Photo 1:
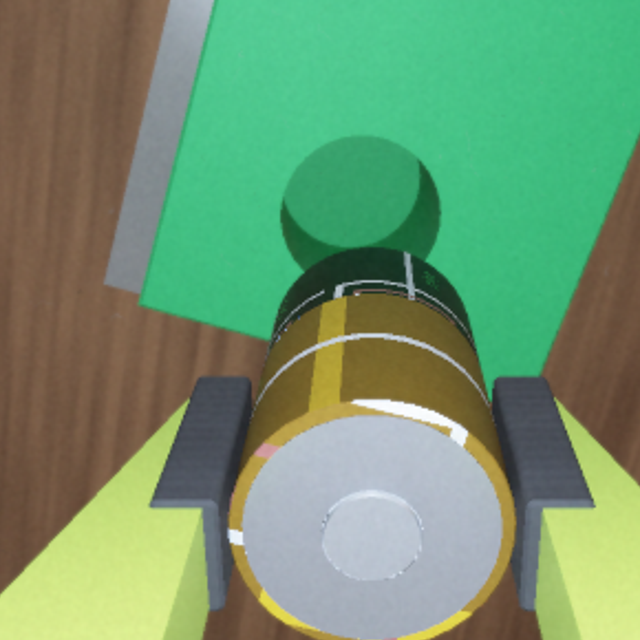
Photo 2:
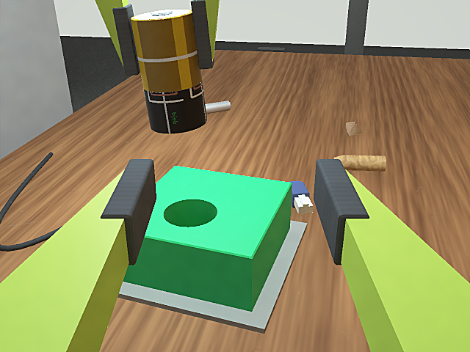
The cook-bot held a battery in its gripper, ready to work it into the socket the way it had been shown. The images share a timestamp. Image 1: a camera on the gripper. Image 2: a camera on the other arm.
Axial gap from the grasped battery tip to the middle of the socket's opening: 63.2 mm
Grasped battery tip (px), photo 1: (372, 342)
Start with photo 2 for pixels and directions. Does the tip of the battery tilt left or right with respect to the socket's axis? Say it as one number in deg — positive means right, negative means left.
5
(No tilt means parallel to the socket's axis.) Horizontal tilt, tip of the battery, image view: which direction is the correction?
Left
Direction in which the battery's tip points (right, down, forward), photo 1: [0.00, -0.42, 0.91]
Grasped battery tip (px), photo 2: (179, 123)
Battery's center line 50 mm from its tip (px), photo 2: (165, 35)
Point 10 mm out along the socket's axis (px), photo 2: (189, 199)
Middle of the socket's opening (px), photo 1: (361, 217)
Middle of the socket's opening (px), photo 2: (190, 212)
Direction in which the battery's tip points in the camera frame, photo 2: [0.09, 0.89, 0.44]
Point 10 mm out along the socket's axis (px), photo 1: (364, 229)
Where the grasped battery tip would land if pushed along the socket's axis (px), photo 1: (349, 240)
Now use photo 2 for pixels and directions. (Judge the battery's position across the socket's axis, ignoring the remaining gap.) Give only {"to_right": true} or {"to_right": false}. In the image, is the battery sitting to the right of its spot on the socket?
{"to_right": false}
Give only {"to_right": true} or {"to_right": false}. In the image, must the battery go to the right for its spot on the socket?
{"to_right": true}
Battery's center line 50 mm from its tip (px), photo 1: (372, 487)
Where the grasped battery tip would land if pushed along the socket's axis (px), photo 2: (185, 216)
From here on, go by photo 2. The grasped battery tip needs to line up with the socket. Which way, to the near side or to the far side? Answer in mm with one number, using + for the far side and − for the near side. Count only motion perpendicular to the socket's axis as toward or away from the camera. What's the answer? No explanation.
4.6
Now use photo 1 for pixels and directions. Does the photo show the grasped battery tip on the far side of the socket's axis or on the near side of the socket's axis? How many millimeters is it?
Far side, 4.3 mm
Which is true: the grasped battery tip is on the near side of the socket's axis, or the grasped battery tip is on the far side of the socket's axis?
Far side
